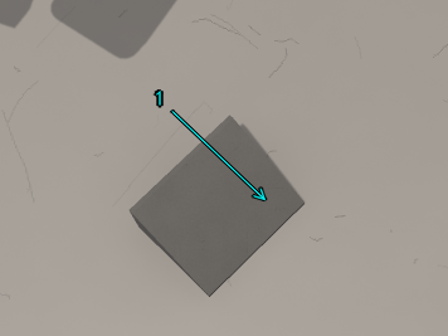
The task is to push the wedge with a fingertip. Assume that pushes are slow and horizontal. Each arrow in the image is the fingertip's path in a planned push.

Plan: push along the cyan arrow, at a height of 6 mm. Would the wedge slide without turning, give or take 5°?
No
